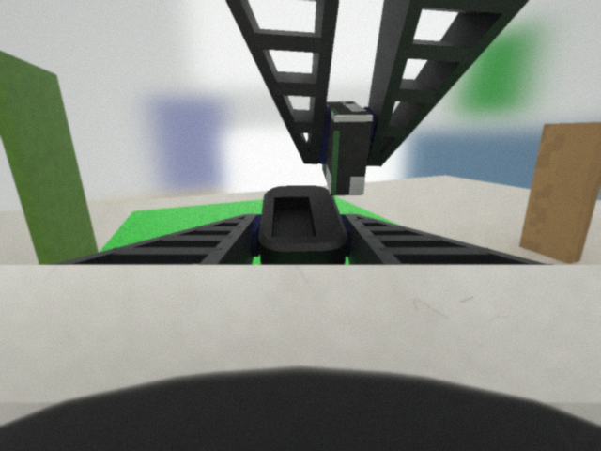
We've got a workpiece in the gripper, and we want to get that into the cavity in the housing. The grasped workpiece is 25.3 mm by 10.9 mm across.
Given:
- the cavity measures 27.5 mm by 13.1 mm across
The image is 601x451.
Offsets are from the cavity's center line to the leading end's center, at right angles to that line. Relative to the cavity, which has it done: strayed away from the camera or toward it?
away
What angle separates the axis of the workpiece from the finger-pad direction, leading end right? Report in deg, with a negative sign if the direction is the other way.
3
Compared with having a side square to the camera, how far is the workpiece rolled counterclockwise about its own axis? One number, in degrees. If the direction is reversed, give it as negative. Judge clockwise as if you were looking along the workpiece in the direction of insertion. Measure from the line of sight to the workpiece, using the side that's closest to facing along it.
11
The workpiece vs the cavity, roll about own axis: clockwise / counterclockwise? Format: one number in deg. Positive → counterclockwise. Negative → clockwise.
0
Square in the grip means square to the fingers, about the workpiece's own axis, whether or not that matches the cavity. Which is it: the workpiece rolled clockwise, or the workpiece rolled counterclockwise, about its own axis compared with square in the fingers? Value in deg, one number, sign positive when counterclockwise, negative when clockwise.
0
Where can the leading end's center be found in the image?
(340, 180)
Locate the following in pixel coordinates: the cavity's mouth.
(292, 214)
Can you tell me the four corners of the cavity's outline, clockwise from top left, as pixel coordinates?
(274, 197), (309, 196), (316, 236), (271, 237)
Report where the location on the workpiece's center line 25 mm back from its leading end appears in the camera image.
(345, 108)
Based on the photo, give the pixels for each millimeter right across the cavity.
3.0
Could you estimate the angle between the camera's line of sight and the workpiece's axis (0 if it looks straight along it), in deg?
67°
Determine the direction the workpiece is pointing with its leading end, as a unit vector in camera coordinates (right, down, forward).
[0.00, 0.86, 0.51]
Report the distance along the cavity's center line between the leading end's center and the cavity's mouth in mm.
6.5 mm
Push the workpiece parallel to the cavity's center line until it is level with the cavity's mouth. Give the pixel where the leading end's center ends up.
(339, 197)
